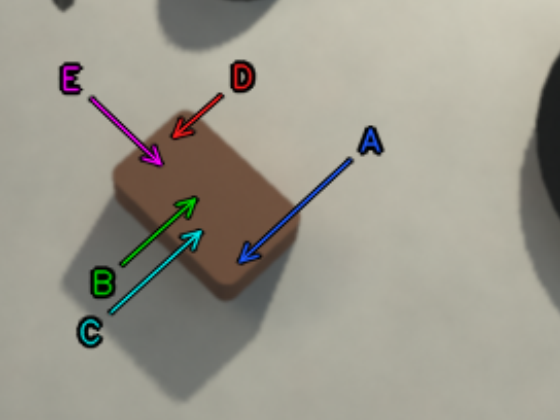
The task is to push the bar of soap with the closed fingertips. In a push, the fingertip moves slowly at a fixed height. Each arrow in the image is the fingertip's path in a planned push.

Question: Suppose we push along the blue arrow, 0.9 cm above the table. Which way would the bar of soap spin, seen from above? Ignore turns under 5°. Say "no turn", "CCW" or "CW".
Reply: CW
